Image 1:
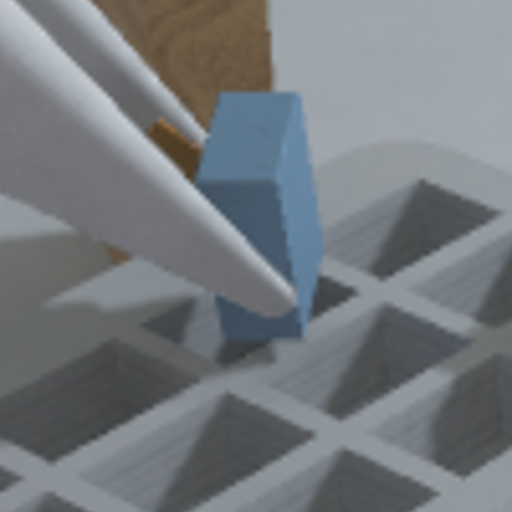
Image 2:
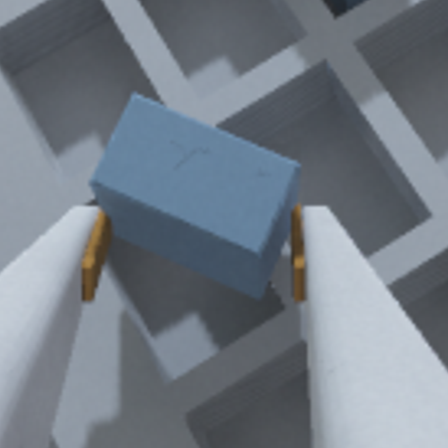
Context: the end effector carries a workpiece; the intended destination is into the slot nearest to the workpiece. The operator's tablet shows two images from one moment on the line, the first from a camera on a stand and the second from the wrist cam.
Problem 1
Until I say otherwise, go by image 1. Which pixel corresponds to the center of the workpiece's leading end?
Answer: [275, 295]
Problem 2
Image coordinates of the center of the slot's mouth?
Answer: [251, 308]
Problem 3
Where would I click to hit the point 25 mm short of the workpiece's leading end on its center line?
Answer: [250, 151]
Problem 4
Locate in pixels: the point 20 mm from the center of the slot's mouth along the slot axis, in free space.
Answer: [240, 182]
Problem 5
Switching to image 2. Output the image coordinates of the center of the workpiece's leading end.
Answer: [205, 227]
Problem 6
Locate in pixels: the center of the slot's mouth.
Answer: [177, 258]
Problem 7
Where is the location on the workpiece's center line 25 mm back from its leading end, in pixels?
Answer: [196, 179]
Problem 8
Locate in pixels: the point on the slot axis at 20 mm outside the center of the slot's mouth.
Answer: [140, 208]
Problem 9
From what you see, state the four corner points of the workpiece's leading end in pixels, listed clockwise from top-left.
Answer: [154, 161], [291, 221], [258, 296], [119, 234]
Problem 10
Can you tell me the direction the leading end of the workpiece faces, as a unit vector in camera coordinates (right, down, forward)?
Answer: [0.00, 0.39, 0.92]
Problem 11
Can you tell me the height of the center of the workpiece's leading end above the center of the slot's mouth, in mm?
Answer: 4.1 mm
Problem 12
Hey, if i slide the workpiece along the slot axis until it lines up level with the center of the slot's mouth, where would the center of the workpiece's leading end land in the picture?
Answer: [211, 237]
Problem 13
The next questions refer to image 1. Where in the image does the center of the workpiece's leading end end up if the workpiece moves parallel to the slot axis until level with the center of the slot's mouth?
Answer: [277, 320]
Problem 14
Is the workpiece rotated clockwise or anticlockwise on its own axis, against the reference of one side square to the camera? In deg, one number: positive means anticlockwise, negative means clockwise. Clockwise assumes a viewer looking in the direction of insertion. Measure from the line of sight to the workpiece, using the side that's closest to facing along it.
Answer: -14.9
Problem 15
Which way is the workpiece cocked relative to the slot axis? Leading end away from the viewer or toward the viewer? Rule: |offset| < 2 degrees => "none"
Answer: Away
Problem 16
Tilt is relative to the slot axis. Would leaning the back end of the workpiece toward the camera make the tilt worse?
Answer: Yes
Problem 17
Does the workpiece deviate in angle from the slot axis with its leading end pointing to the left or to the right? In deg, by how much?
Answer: Right, 3.9 degrees
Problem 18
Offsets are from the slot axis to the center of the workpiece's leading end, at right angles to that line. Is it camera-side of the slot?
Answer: Yes.
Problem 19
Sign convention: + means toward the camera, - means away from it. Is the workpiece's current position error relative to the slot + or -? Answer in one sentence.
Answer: The error is +.
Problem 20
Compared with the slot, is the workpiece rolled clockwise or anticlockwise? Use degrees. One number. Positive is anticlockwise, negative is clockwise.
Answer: 35.7
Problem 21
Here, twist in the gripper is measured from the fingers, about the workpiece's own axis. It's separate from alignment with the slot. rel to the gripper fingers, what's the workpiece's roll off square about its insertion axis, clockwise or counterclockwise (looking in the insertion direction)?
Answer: clockwise
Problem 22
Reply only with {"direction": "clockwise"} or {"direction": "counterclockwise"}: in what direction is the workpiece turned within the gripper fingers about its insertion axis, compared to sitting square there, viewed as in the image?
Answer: {"direction": "clockwise"}
